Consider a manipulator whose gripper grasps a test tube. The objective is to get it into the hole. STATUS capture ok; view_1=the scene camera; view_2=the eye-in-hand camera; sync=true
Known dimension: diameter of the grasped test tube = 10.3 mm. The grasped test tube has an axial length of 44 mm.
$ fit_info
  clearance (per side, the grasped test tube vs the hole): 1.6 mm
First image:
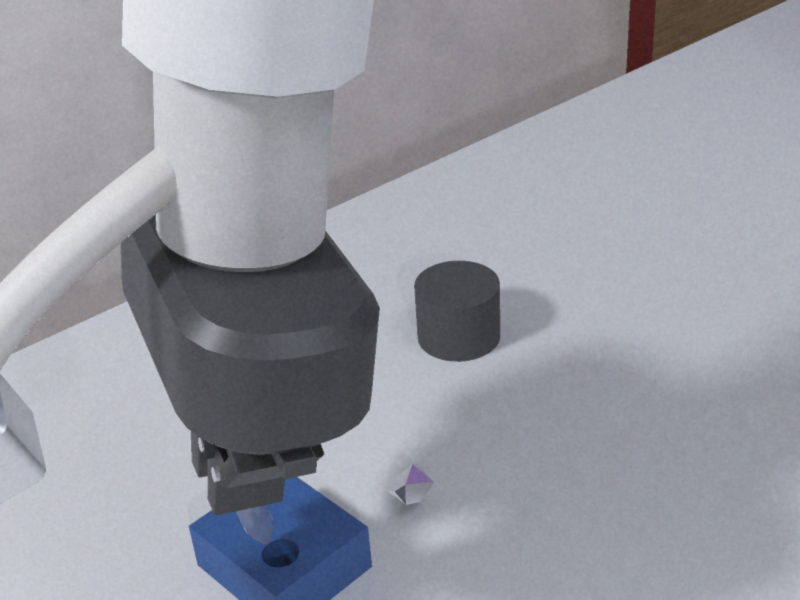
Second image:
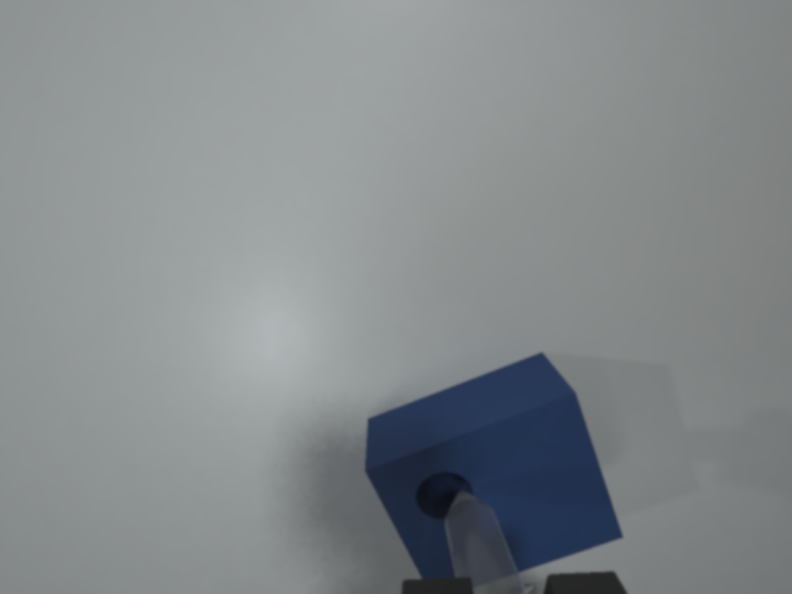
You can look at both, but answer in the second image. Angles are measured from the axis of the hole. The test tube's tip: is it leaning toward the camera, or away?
away
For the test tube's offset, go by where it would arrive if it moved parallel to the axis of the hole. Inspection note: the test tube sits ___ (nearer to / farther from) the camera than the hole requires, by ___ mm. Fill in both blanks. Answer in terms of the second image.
Nearer to, 2.5 mm
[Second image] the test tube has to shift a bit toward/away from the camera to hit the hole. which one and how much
away, 2.5 mm
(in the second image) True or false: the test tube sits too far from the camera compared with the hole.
False
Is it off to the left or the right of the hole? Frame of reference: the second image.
right
